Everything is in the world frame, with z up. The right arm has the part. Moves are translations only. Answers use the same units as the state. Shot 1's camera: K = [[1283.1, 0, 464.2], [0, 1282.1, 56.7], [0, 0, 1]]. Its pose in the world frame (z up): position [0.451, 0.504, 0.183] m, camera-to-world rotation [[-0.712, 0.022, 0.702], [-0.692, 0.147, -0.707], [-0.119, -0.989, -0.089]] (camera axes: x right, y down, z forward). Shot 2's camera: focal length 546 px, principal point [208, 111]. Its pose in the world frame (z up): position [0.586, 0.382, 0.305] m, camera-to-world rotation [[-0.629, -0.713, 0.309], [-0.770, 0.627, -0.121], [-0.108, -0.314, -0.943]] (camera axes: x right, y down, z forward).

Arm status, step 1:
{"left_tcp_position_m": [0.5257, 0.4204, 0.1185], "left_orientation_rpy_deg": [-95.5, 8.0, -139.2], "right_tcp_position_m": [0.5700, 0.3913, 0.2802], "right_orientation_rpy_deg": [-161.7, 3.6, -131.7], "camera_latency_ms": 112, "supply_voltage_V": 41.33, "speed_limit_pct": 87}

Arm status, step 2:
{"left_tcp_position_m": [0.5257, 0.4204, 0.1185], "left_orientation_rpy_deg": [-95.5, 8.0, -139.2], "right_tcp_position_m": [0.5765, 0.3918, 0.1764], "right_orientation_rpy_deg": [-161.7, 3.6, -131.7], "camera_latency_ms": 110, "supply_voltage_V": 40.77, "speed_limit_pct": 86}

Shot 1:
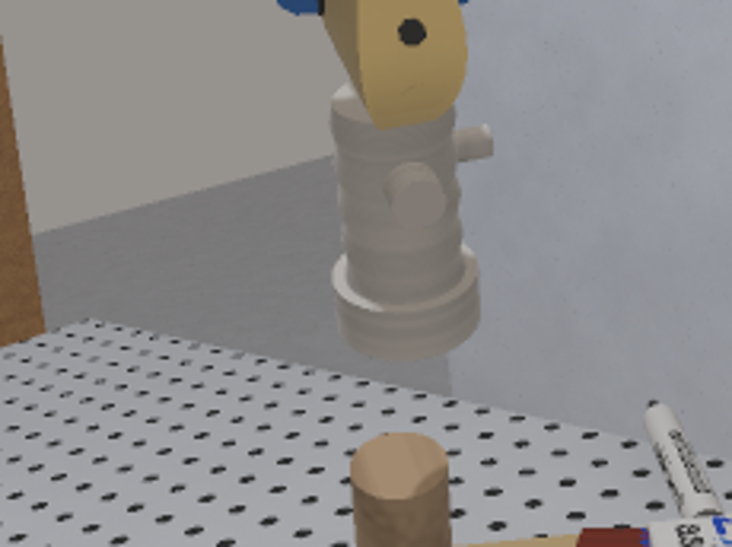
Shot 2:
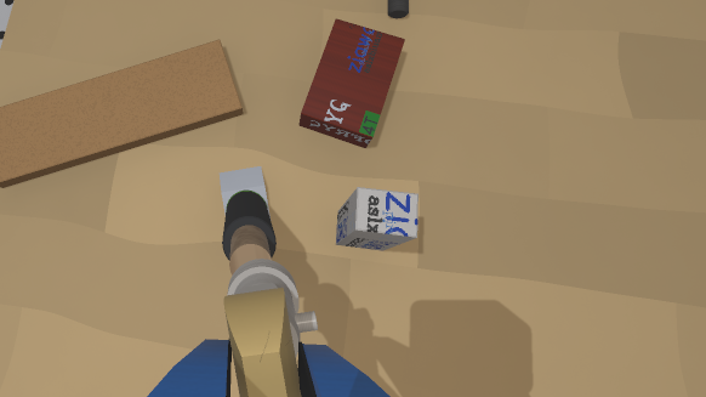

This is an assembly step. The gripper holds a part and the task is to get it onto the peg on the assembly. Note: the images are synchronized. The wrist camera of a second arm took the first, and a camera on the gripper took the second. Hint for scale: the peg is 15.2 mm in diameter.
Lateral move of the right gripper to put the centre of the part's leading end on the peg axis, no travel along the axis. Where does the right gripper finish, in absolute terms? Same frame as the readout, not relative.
[0.5788, 0.3935, 0.1768]
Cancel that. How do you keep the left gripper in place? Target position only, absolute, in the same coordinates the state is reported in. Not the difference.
[0.5257, 0.4204, 0.1185]
